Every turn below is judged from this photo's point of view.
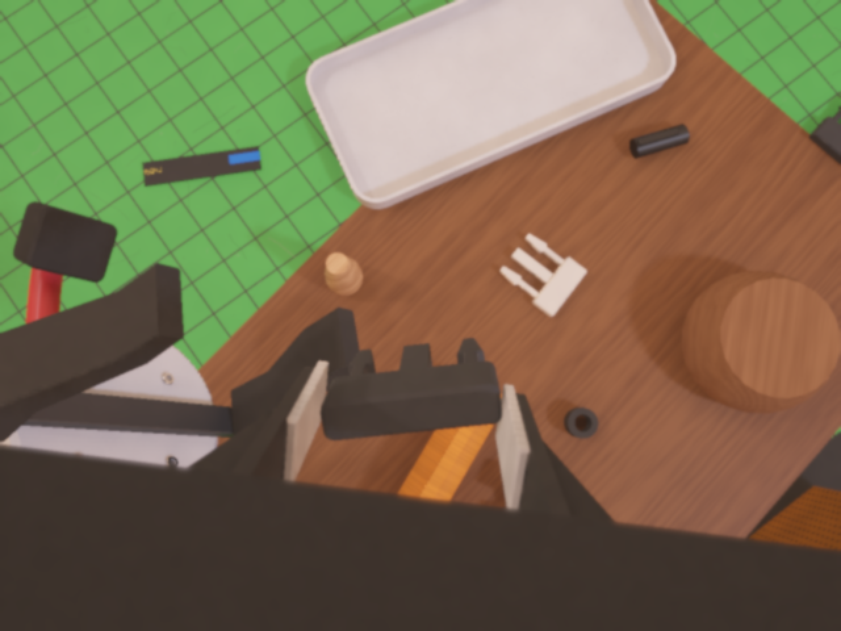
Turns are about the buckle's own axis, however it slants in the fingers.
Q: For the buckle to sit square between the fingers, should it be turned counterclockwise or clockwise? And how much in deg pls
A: 14 deg clockwise
